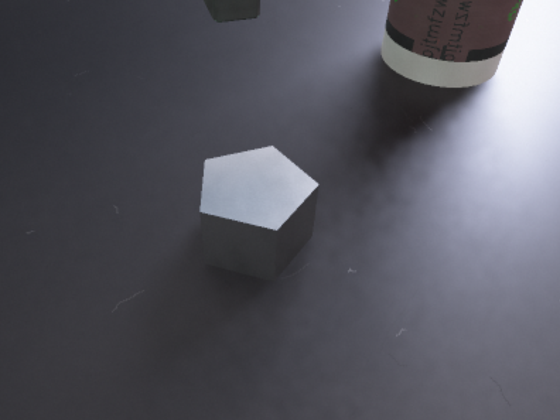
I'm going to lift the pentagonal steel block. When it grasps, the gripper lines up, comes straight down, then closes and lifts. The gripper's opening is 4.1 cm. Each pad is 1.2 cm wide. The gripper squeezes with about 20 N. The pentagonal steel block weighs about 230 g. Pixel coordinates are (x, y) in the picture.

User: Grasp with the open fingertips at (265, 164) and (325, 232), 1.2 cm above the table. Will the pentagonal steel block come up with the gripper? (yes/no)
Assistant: yes
